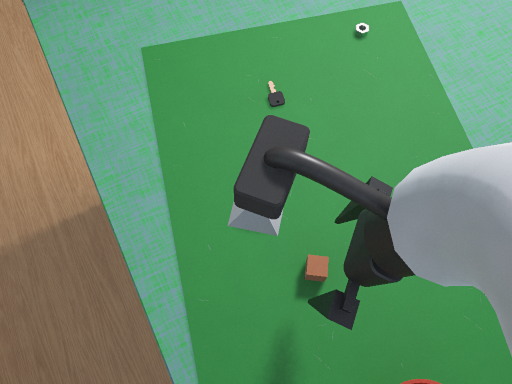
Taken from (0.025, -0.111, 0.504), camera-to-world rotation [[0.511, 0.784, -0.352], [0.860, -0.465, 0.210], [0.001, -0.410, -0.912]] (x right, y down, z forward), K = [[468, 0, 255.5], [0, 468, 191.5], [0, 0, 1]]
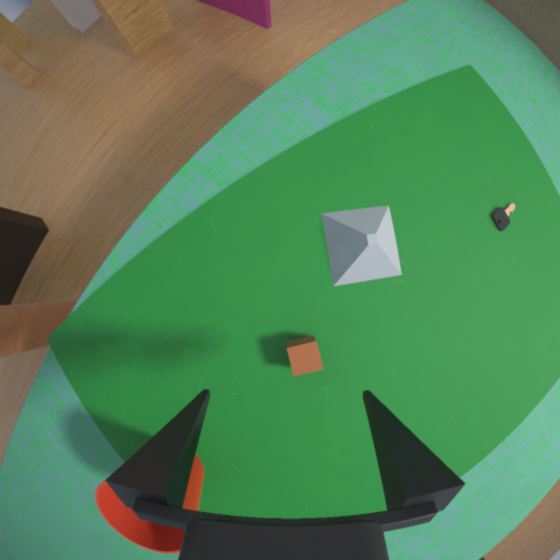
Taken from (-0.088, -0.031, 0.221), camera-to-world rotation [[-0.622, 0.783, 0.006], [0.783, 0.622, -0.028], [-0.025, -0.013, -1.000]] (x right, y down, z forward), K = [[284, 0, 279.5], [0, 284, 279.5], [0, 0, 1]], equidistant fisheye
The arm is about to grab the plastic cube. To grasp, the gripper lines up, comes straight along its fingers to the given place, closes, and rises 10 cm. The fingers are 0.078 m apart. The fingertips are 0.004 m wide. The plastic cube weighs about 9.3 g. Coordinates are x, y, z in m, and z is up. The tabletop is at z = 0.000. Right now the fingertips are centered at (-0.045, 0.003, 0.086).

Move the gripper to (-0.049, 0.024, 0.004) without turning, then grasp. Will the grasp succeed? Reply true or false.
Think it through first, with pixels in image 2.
Open fingertips: (261, 366) and (358, 365)
Their height above the table: 0.004 m
Way in: clear.
The fingers overlap it by 0.010 m from their tips.
They meet a corner or a slope.
That's too steep for friction to hold.
Answer: false
